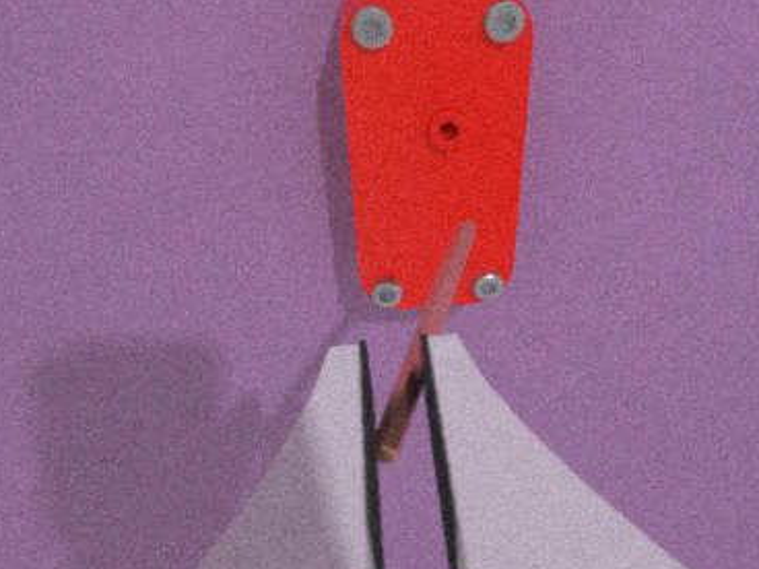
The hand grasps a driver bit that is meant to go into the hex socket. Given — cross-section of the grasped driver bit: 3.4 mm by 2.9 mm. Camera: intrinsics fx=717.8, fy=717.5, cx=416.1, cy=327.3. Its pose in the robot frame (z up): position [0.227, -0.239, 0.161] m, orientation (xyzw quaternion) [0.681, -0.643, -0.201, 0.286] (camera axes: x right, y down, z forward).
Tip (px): [466, 227]
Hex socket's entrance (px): [448, 132]
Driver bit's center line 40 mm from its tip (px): [393, 426]
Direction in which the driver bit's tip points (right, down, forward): [0.25, -0.66, 0.70]
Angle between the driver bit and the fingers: 20°
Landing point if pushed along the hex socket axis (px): [443, 142]
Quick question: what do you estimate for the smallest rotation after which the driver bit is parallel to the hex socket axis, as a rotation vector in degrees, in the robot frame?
[20, 4, 0]
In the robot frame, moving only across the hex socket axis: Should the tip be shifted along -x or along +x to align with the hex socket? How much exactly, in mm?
+x, 2.0 mm
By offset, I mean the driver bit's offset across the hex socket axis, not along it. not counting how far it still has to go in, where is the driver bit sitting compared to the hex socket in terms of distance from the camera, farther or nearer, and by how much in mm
farther, 1.6 mm
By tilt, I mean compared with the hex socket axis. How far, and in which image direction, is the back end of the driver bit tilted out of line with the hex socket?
20° to the left
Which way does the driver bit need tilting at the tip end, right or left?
Left
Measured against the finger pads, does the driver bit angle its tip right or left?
Right
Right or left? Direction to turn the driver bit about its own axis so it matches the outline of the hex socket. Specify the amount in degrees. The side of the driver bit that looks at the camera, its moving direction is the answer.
Can't tell exactly from this view: probably between 19° left and 10° right. I'd look again from closer, or from another side.
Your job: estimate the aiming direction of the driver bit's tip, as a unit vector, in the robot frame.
[0.07, -0.34, -0.94]
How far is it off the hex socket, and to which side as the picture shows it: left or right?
1.4 mm to the left
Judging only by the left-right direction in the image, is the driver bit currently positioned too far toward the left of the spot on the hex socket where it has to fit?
Yes
